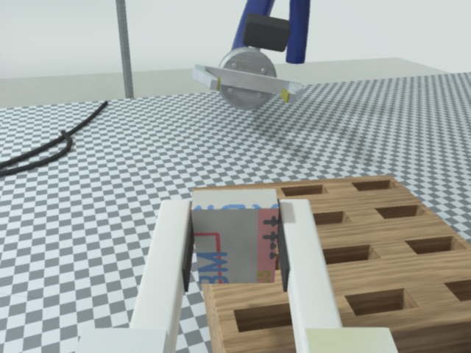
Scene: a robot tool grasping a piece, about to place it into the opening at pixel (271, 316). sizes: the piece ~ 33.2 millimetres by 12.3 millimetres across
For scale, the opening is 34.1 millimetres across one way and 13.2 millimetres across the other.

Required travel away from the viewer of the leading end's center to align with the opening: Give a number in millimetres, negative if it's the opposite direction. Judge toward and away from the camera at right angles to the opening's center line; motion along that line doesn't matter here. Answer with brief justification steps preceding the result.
Leading end at [236, 273], opening at [271, 316]
Gap along the axis ≈ 22.1 mm
Pushed straight in, it lands at [234, 307]
Its miss has a component of 4.5 px away from the viewer
Scale that way ≈ 1.64 px/mm
Offset = 4.5 / 1.64 = 2.7 mm
So: -2.7
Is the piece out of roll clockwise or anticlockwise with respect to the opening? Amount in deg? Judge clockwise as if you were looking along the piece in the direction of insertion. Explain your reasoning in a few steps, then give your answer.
Across its leading end, its midline runs from [200, 273] to [273, 272]
Matched to the opening, that would run from [200, 279] to [272, 267]
So it's rolled about 11° clockwise
So: clockwise, 11 deg
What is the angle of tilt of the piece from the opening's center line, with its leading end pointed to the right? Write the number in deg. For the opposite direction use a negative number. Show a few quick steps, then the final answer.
Leading end at [236, 273]
30 mm back along its center line: [235, 223]
If it were straight, that would be at [239, 218]
The difference has a component of 3.4 px to the left
At about 2.41 px/mm, that's 3.4 / 2.41 = 1.4 mm
Its upper end leans asin(1.4 / 30) = 3° that way, so its leading end points to the right
So: 3
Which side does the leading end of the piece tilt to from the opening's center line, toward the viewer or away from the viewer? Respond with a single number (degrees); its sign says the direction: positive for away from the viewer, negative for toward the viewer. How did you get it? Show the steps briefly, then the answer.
If it were straight, the piece would be seen about 47° from end-on
It's seen about 41° from end-on
Its upper end leans 47 - 41 = 6° toward the viewer, so its leading end points away from the viewer
So: 6
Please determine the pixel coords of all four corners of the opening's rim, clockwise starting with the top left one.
[233, 310], [300, 301], [310, 322], [238, 332]
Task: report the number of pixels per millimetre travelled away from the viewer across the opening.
1.7
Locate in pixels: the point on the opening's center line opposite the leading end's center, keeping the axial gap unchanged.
[275, 281]
